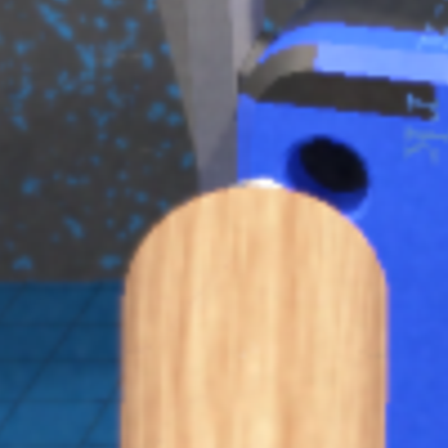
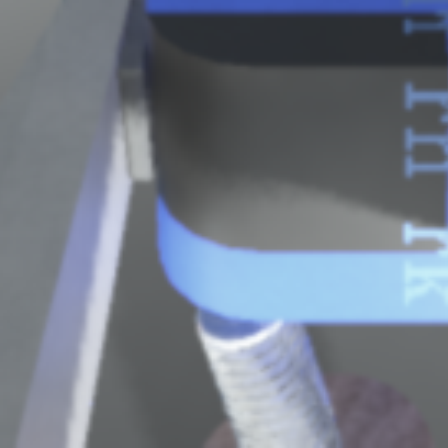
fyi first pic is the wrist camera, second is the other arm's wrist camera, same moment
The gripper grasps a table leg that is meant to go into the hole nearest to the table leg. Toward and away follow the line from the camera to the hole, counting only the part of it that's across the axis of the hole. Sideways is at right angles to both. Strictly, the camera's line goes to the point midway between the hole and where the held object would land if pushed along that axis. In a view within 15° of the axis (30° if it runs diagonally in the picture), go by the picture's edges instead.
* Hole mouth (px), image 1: [324, 182]
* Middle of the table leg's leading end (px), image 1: [257, 215]
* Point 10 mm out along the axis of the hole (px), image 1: [300, 223]
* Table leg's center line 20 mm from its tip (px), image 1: [255, 311]
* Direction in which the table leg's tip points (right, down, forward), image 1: [0.01, -0.43, 0.90]
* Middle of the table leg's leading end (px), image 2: [243, 302]
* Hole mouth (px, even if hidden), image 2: [295, 201]
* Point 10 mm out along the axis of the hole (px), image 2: [297, 305]
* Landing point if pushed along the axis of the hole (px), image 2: [239, 202]
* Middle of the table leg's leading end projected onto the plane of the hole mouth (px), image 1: [281, 176]

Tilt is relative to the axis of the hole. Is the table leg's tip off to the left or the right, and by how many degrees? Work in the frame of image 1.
The left, 12°

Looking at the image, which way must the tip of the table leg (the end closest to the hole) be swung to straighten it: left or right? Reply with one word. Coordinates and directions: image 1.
right

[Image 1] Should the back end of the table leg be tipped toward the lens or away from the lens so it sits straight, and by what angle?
Away from the lens, 7°

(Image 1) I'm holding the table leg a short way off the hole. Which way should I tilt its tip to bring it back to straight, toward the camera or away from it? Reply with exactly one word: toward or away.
toward

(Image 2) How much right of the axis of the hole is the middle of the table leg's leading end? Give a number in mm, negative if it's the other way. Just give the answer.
-4.3

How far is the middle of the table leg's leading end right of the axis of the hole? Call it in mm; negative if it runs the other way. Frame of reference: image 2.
-4.3
